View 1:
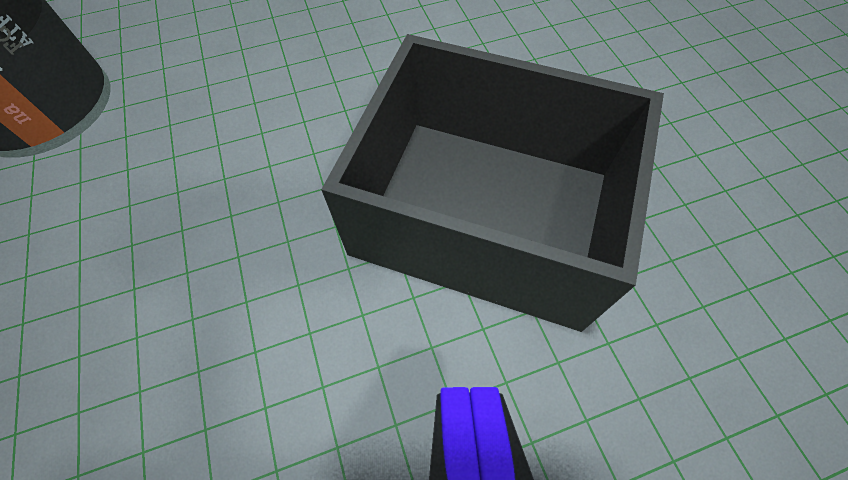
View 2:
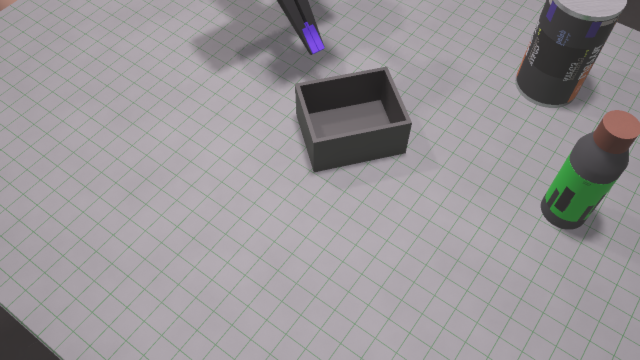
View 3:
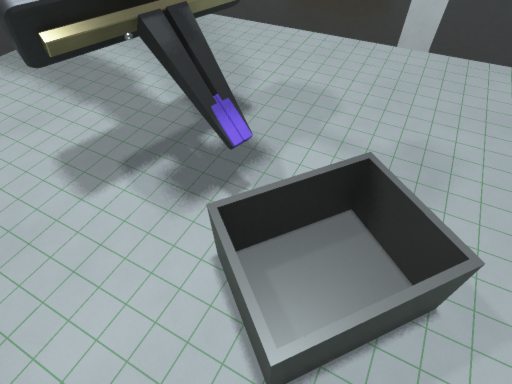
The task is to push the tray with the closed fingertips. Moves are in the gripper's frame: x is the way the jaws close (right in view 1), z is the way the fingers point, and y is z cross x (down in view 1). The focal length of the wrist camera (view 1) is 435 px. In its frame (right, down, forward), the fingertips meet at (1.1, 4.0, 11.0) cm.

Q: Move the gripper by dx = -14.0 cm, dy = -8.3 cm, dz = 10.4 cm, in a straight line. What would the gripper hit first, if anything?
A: Nothing
